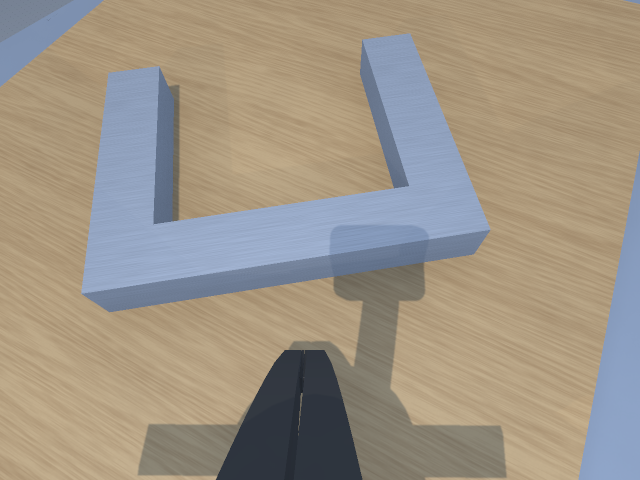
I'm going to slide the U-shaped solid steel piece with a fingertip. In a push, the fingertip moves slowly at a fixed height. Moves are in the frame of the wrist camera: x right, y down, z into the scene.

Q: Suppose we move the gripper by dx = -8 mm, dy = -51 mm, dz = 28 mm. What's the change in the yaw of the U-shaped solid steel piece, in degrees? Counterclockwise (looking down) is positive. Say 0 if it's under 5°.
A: 0

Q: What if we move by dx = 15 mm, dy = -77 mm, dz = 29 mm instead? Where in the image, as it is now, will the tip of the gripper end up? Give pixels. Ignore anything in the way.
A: (341, 160)
